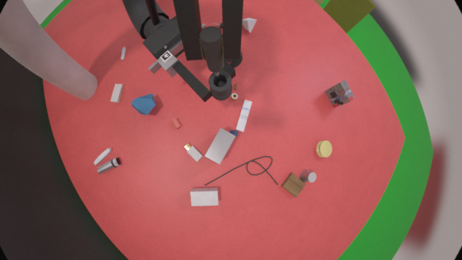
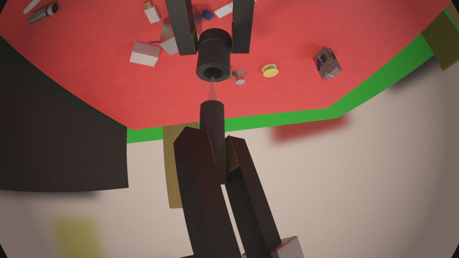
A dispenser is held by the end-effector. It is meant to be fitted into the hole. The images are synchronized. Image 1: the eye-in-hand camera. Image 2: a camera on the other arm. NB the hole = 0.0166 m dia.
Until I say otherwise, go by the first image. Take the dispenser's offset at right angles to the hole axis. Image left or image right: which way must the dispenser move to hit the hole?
Image right
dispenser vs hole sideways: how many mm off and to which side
2.0 mm, left
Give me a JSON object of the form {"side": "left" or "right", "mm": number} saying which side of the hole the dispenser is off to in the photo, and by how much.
{"side": "left", "mm": 2.0}
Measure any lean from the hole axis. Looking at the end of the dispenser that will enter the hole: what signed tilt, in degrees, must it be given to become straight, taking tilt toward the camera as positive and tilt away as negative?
-3°
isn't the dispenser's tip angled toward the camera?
yes
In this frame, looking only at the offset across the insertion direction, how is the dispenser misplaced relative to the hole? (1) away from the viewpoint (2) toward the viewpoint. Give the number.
1
